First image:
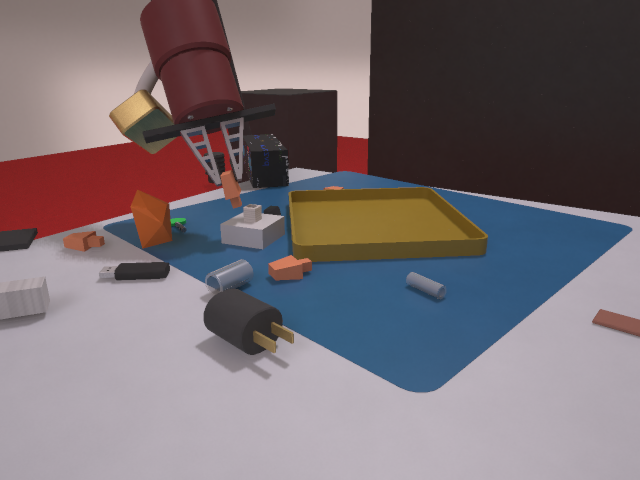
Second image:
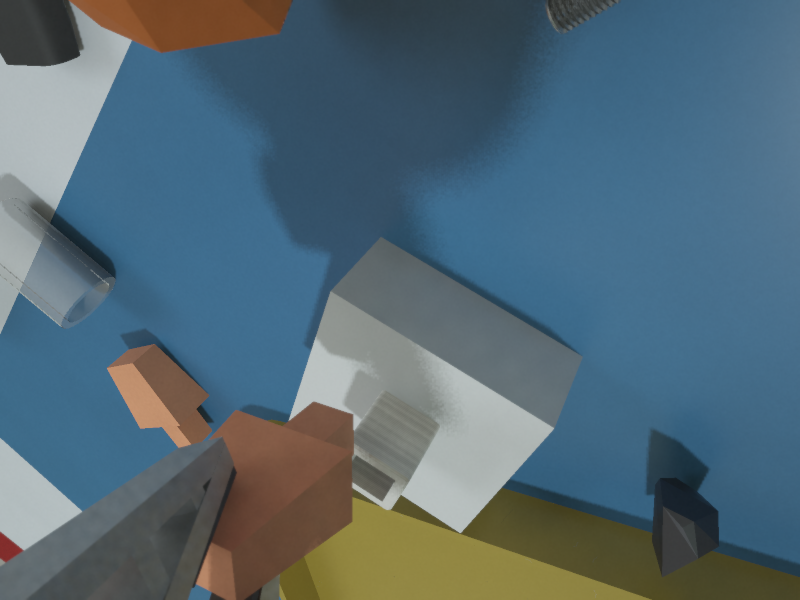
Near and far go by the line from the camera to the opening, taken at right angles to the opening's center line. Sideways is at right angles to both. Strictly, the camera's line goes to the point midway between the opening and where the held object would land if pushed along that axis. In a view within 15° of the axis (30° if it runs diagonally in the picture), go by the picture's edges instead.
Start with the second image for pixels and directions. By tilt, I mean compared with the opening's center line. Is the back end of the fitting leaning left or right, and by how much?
Left, 8.3°
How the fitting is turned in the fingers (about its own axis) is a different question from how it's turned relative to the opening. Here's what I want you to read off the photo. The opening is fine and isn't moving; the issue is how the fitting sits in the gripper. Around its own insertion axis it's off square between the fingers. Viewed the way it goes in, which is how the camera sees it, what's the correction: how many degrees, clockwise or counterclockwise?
16.1 degrees counterclockwise
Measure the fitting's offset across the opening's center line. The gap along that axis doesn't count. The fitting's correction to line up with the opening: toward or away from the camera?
Away
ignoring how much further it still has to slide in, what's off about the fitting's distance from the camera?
it's too close
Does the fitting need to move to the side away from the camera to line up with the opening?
Yes
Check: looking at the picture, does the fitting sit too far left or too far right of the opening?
Too far left
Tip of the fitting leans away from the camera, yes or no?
Yes
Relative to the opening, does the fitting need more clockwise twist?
Yes.
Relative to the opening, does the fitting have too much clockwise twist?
No.
